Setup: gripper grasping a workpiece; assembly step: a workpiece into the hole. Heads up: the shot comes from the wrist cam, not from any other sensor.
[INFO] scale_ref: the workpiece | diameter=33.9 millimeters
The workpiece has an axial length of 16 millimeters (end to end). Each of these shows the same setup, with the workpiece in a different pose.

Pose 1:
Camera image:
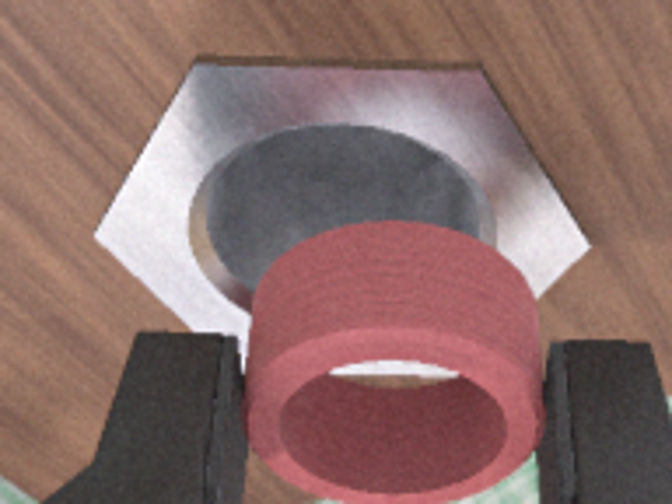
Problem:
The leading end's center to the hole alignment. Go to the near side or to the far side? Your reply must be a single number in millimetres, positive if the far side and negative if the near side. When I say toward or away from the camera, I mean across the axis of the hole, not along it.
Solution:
-1.1

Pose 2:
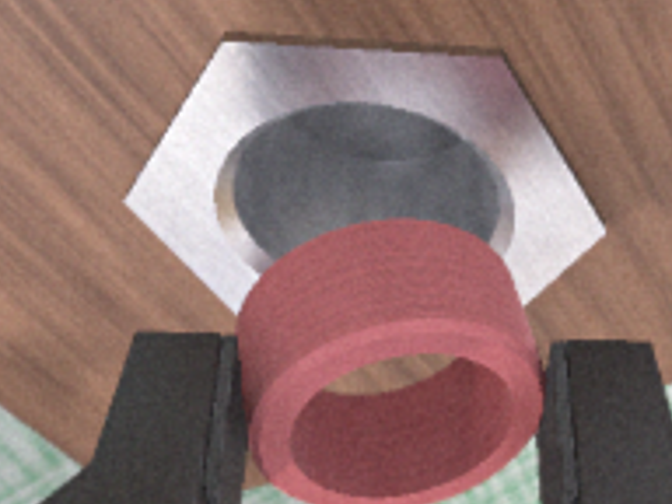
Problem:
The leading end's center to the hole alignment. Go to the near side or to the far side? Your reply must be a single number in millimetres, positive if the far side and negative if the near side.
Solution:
-0.2

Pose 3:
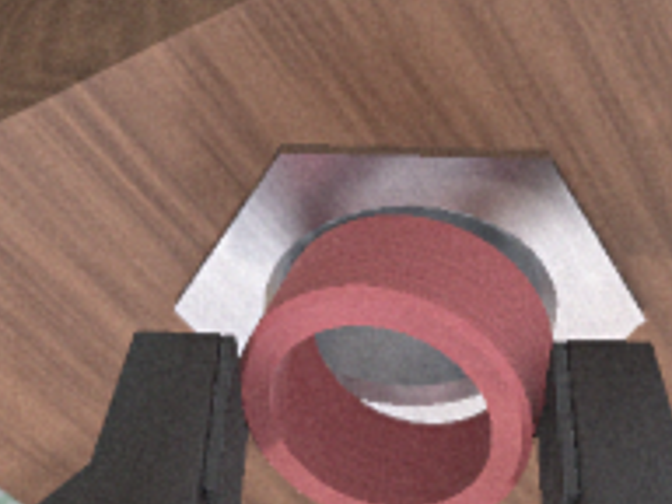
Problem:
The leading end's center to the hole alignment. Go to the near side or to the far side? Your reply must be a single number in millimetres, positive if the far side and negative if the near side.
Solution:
7.4

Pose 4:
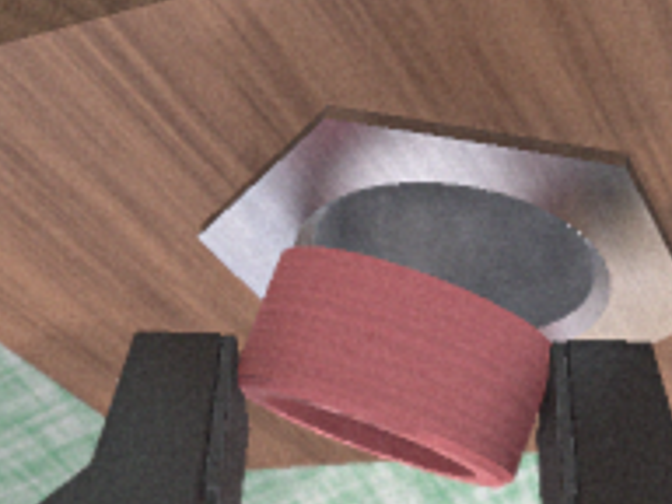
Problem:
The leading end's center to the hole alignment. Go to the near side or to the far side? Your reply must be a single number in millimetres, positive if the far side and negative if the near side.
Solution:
2.6

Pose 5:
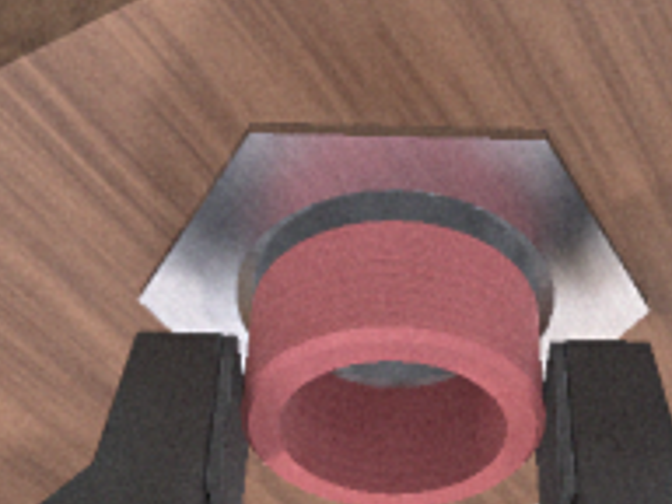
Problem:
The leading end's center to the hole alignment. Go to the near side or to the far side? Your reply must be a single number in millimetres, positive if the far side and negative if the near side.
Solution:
0.0

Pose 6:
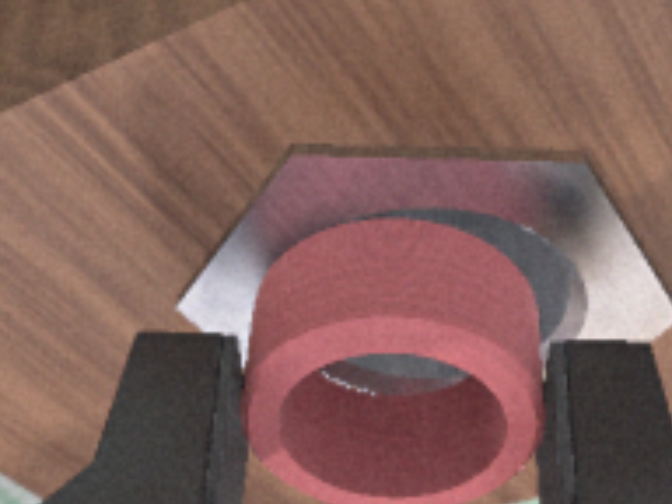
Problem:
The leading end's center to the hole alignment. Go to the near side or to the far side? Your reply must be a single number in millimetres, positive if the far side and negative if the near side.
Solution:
1.3

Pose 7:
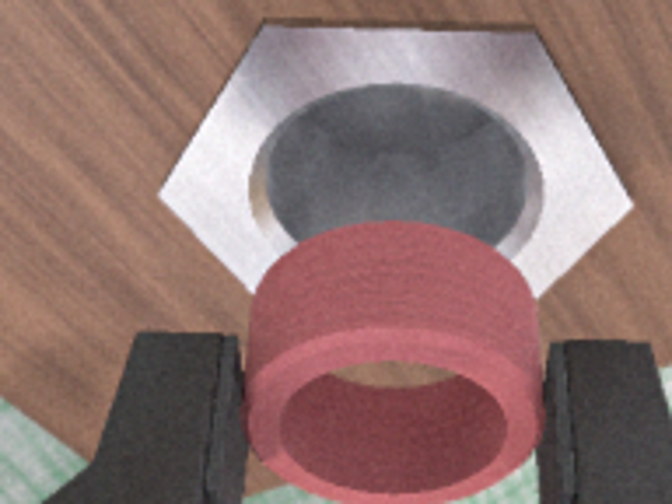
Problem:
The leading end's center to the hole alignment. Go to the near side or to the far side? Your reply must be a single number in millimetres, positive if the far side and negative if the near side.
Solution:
0.1

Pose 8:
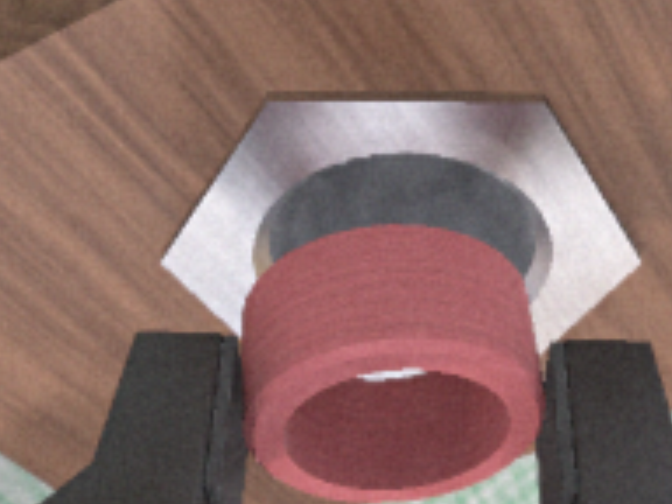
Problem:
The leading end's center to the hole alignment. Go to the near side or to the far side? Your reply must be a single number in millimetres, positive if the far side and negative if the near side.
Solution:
4.5
